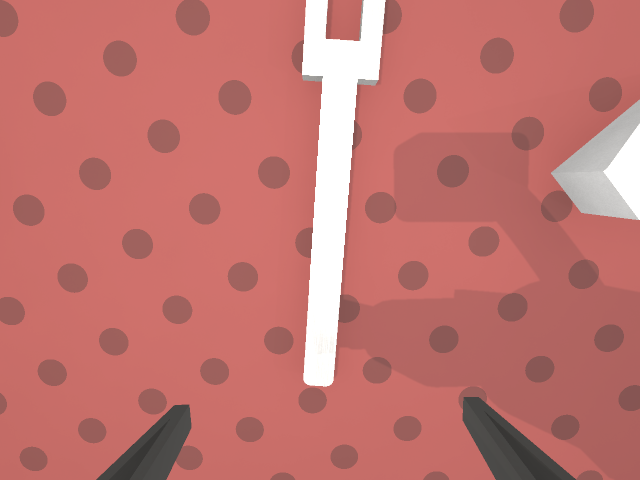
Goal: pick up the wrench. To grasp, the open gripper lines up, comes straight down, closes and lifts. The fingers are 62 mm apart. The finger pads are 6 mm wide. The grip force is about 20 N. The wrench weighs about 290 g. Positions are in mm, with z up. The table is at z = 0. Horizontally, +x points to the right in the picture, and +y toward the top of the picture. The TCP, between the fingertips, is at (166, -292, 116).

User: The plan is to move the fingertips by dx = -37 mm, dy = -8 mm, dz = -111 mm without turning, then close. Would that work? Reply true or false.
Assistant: false

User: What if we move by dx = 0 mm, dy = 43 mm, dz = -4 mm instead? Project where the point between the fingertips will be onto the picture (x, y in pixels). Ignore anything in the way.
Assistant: (326, 221)

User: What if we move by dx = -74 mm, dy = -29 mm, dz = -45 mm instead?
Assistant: (122, 404)

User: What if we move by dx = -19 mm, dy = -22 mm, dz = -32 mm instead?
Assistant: (265, 408)

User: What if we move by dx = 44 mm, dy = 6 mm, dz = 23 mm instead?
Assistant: (605, 470)
